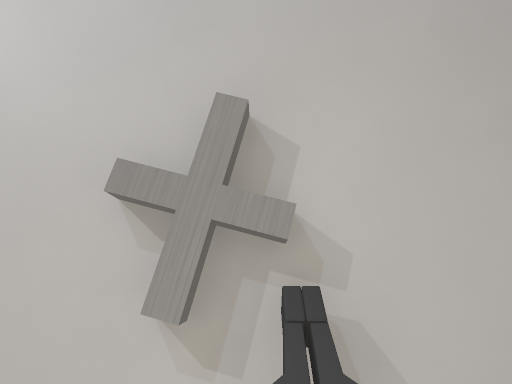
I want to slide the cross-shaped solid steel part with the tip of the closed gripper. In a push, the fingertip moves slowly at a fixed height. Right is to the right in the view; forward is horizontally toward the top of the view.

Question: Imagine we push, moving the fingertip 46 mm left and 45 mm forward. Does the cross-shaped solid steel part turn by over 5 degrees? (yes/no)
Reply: no
